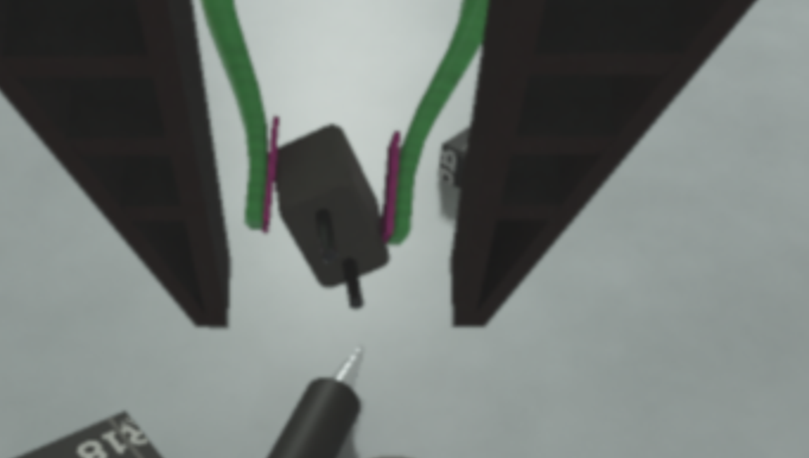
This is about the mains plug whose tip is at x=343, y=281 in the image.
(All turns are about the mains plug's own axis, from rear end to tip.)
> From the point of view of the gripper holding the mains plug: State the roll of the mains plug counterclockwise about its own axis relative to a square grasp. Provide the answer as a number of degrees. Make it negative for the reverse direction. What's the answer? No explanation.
-31
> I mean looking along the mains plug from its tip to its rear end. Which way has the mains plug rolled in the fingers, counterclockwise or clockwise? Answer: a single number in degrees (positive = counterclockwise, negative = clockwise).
31
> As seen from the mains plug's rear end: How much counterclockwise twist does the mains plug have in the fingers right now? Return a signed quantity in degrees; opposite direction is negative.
-31
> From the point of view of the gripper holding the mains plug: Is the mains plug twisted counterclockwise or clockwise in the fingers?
Clockwise
